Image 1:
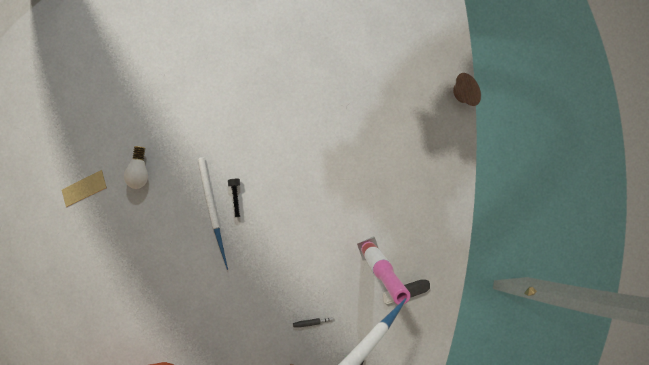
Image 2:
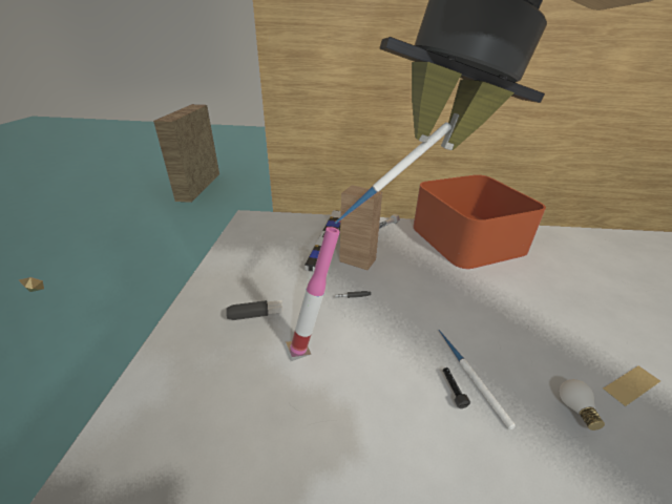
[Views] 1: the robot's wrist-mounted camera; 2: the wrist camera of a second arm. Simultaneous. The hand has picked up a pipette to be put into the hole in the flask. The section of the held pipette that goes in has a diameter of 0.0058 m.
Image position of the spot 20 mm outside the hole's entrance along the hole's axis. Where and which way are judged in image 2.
[340, 206]
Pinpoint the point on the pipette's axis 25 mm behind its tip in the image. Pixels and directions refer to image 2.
[360, 201]
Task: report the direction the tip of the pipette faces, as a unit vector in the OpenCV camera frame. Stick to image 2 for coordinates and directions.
[-0.75, 0.61, 0.27]
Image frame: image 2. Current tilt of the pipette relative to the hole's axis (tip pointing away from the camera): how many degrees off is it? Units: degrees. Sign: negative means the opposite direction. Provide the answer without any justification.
-5
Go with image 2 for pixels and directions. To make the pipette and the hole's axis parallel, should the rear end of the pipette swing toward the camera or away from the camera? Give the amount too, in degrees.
5 deg toward
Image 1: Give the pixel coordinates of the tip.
[405, 298]
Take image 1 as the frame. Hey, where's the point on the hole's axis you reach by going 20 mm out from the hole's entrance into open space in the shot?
[411, 311]
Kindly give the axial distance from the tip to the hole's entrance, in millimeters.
7
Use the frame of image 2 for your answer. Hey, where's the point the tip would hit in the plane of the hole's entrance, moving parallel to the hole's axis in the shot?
[332, 231]
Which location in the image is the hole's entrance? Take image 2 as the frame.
[333, 230]
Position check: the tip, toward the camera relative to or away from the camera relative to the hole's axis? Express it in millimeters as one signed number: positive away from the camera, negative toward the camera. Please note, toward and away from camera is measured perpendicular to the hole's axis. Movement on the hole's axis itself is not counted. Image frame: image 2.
-2
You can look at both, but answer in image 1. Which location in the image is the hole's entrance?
[402, 297]
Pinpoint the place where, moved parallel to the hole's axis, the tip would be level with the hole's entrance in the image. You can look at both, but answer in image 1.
[402, 294]
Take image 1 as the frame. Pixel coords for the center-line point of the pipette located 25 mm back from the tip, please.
[392, 315]
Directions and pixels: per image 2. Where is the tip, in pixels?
[335, 223]
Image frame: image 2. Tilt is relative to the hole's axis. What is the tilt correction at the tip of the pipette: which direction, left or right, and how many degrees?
Right, 32°
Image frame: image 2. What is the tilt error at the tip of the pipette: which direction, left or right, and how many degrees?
Left, 32°
